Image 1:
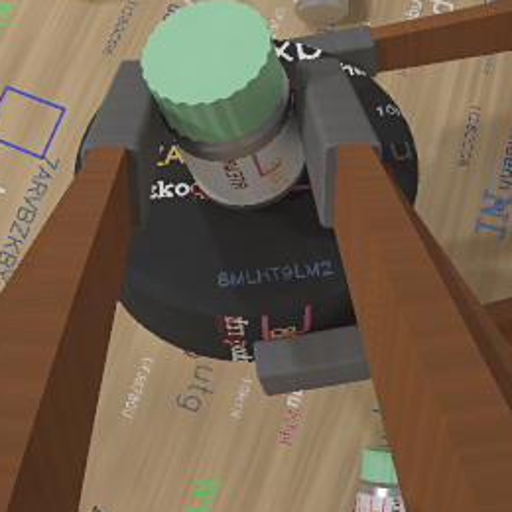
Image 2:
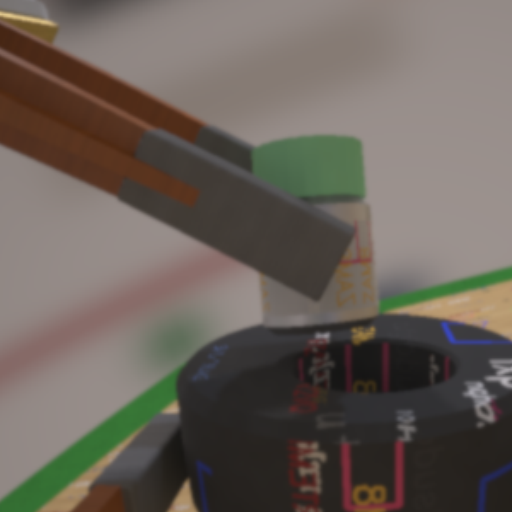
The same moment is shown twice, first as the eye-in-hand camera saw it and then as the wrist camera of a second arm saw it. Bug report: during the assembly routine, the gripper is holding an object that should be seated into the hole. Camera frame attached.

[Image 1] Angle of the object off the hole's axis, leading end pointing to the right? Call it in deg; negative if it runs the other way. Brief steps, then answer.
Leading end at (251, 162)
30 mm back along its center line: (217, 80)
If it were straight, that would be at (244, 66)
The difference has a component of 27.7 px to the left
At about 5.44 px/mm, that's 27.7 / 5.44 = 5.1 mm
Its back end leans asin(5.1 / 30) = 10° that way, so its leading end points to the right
Answer: 10

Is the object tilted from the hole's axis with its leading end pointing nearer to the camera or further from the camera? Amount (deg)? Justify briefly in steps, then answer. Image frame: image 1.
Leading end at (251, 162)
30 mm back along its center line: (217, 80)
If it were straight, that would be at (244, 66)
The difference has a component of 10.4 px nearer to the camera
At about 3.96 px/mm, that's 10.4 / 3.96 = 2.6 mm
Its back end leans asin(2.6 / 30) = 5° that way, so its leading end points further from the camera
Answer: further, 5 degrees

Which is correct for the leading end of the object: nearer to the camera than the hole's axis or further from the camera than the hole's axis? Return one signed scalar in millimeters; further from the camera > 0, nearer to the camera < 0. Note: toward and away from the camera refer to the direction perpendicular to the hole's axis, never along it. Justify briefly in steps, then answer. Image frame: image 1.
Image 1: leading end at (251, 162), hole at (268, 138)
Image 2: leading end at (322, 328), hole at (374, 362)
Let g be the gap along the axis, d the offset away from image 1's camera, and s the offset to the right in image 1
s ≈ -3.9 mm
In image 1 it looks -5.1 mm out along the axis: 0.62 g + 0.79 d + 0.01 s = -5.1
In image 2 it looks 7.2 mm out along the axis: 0.95 g - 0.01 d - 0.31 s = 7.2
Solving: g = 6.2 mm, d = -11.3 mm
Answer: -11.3

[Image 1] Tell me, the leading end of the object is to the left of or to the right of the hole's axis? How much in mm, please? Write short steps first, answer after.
Leading end at (251, 162), hole at (268, 138)
Gap along the axis ≈ 6.2 mm
Pushed straight in, it lands at (253, 179)
Its miss has a component of 17.4 px to the left
Scale that way ≈ 4.44 px/mm
Offset = 17.4 / 4.44 = 3.9 mm
Answer: left, 3.9 mm
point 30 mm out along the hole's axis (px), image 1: (264, 45)
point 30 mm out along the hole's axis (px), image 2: (374, 218)
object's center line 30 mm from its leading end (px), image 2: (309, 188)
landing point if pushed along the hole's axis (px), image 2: (323, 356)
